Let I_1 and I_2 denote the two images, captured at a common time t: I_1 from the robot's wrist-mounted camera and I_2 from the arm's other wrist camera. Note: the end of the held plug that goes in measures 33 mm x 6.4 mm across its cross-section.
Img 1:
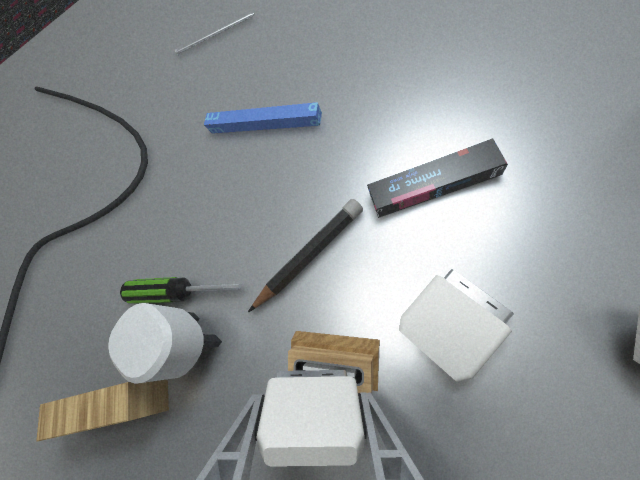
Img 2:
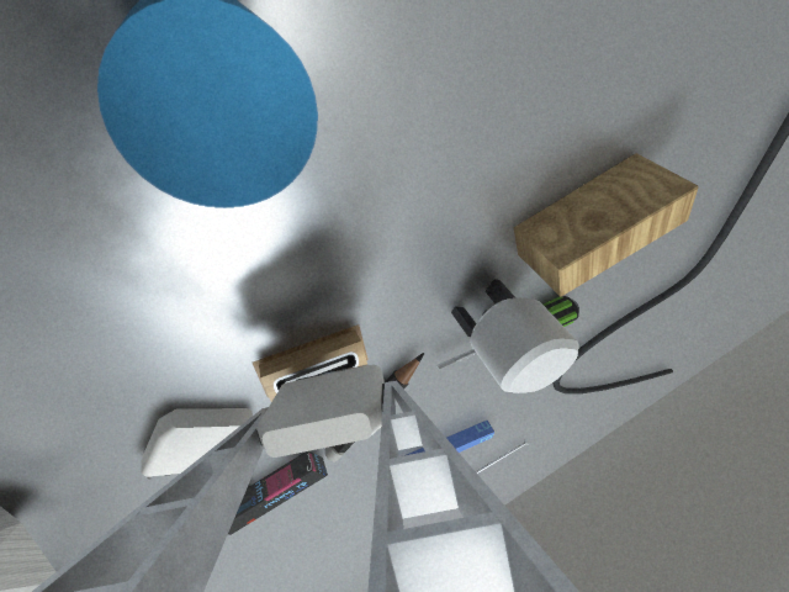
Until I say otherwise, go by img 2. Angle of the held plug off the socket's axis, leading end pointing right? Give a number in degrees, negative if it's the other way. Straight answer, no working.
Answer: 16

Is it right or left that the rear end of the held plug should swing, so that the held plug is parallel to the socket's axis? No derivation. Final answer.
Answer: Right

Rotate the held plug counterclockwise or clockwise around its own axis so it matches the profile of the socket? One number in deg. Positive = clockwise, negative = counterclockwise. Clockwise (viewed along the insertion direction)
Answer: -1

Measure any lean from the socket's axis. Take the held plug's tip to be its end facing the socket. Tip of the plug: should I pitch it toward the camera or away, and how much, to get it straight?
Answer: Toward, 18°
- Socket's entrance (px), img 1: (327, 372)
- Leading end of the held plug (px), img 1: (312, 375)
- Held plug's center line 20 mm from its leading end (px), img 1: (311, 409)
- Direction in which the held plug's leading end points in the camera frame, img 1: [0.01, -0.30, 0.95]
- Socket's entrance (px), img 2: (317, 373)
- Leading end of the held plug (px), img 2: (334, 378)
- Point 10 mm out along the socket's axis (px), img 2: (322, 388)
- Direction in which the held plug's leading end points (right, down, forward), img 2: [0.00, -0.21, 0.98]
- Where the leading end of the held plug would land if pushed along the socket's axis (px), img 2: (331, 369)
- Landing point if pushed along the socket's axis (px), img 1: (316, 370)

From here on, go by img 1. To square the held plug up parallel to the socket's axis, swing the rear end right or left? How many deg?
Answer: 16° left
